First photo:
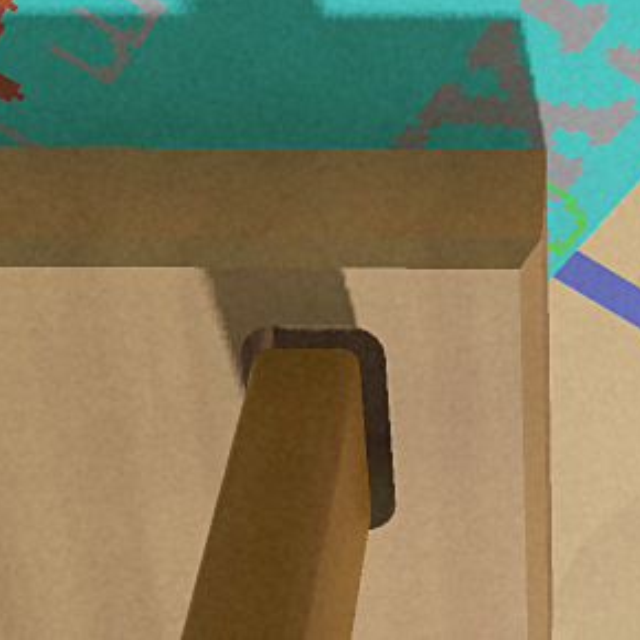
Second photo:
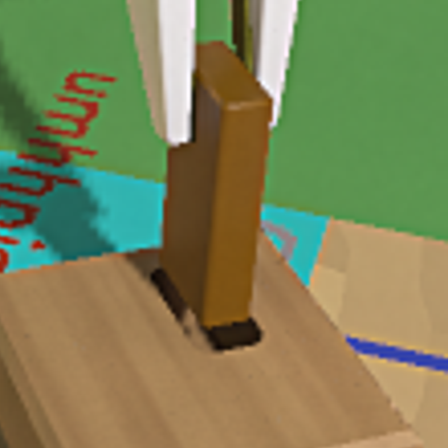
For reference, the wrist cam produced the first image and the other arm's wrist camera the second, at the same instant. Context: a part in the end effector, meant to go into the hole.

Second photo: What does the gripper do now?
It's lined up and straight, so push it straight in.
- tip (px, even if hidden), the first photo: (315, 435)
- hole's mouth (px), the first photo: (320, 431)
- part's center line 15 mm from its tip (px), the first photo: (288, 564)
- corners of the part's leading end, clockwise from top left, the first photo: (261, 349), (351, 349), (365, 516), (280, 515)
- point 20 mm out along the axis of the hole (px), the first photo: (285, 606)
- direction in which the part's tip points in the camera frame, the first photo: [0.00, -0.50, 0.87]
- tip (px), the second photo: (203, 290)
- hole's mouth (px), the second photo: (205, 305)
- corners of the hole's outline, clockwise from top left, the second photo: (144, 270), (212, 258), (270, 342), (199, 356)
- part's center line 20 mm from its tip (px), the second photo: (213, 187)
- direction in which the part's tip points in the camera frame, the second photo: [-0.07, 0.89, 0.45]
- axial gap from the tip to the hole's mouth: 2.0 mm
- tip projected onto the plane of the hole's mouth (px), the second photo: (202, 300)
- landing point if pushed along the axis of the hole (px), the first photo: (318, 419)
